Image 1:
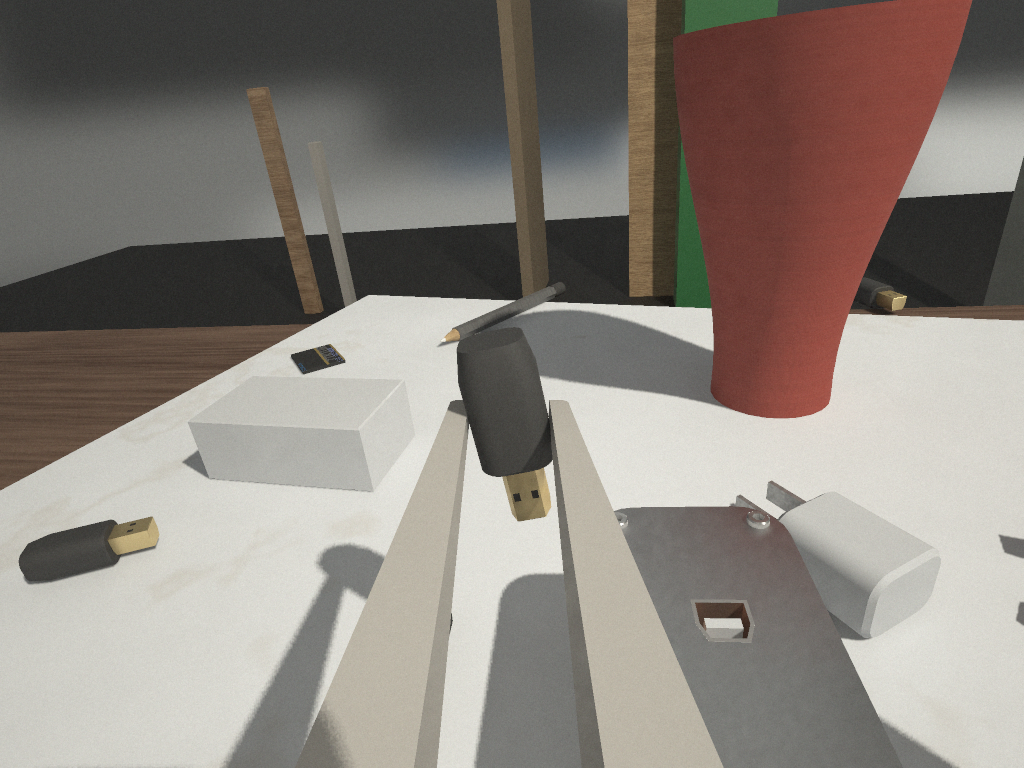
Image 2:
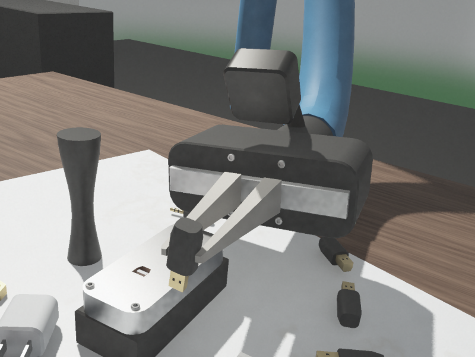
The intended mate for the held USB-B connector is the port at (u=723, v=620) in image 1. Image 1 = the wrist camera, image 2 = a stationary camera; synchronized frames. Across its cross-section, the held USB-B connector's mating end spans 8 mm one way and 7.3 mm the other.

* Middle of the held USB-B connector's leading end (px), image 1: x=531, y=509
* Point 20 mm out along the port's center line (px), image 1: x=731, y=532
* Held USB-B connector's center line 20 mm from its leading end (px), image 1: x=510, y=421
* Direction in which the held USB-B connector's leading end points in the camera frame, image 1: [0.22, 0.90, 0.38]
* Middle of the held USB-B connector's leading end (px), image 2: x=179, y=285
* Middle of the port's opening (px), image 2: x=142, y=270
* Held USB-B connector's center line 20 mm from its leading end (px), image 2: x=184, y=253
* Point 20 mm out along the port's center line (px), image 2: x=142, y=239
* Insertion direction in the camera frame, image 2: [-0.09, 0.91, 0.40]
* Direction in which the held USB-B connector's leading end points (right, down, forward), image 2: [-0.18, 0.86, 0.48]
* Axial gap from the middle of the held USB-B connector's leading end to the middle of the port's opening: 13.6 mm
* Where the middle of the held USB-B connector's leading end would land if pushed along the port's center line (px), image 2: x=178, y=307
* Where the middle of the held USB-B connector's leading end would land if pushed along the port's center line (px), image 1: x=536, y=560
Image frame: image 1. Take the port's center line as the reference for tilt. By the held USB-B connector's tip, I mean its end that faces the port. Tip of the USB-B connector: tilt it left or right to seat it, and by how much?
Left by 7.5°
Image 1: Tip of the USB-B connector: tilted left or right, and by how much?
Right by 7.5°
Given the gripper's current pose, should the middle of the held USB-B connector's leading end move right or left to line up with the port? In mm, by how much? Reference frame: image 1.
35.5 mm right
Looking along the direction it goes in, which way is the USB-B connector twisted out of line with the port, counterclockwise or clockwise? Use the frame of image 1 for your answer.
It's twisted 5.9° counterclockwise out of line.
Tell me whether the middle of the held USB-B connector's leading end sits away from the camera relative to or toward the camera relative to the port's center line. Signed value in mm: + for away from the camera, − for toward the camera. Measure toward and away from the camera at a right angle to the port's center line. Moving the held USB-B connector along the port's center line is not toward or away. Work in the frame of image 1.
12.9
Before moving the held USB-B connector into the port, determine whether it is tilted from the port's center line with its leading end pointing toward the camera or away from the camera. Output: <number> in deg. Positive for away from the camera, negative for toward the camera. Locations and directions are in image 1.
-2.1
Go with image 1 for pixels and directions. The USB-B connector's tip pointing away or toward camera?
toward
